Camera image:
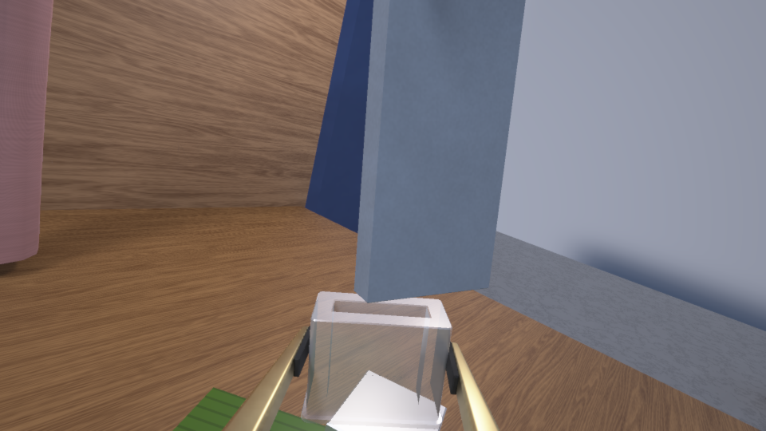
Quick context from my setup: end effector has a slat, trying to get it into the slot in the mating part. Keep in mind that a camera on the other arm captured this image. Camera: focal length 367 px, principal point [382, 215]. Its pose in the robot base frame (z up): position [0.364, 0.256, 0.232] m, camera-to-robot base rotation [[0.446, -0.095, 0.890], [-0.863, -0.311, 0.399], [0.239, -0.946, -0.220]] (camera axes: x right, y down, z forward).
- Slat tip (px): [424, 289]
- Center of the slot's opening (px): [381, 308]
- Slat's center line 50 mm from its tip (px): [447, 59]
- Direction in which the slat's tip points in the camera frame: [-0.08, 0.98, 0.16]
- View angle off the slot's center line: 63 degrees
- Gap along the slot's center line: 27.0 mm
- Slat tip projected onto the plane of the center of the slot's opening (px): [411, 391]
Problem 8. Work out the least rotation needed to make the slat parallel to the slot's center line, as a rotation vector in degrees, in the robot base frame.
[3, -3, 1]
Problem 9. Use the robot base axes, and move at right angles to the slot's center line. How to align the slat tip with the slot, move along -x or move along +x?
+x
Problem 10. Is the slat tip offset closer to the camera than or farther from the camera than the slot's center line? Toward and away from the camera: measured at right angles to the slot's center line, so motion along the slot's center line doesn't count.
Closer
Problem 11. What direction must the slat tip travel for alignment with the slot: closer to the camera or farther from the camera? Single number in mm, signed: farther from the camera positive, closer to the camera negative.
+40.5
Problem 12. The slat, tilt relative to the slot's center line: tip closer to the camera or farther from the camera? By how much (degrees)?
Closer, 4 degrees
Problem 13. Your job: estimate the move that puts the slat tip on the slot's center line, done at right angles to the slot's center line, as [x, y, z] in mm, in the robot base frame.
[33.2, 25.7, -1.0]
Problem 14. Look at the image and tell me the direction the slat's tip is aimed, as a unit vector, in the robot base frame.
[0.01, -0.18, -0.98]
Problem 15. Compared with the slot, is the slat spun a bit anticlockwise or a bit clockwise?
anticlockwise
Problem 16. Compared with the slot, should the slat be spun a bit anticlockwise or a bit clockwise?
clockwise
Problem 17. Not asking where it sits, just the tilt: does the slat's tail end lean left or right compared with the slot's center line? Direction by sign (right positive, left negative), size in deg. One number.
-1
